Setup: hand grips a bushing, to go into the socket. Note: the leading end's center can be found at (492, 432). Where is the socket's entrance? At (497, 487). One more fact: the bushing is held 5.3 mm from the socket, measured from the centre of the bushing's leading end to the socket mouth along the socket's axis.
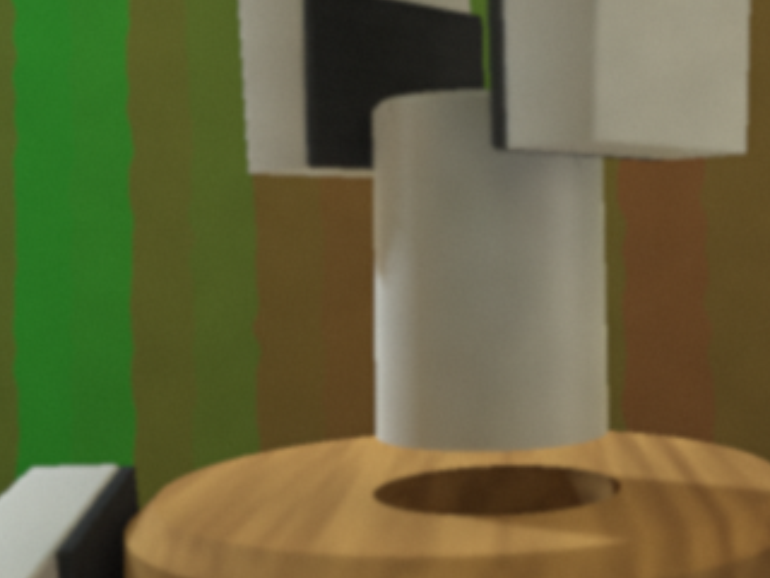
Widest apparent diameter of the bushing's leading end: 231 px
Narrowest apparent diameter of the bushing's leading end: 35 px
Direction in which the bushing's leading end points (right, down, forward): [0.02, 1.00, -0.05]
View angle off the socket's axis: 79°
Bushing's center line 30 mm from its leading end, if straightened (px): (485, 109)
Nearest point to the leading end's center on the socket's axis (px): (496, 430)
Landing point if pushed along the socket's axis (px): (494, 490)
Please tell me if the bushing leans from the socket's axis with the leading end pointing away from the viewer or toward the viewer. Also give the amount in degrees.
0°
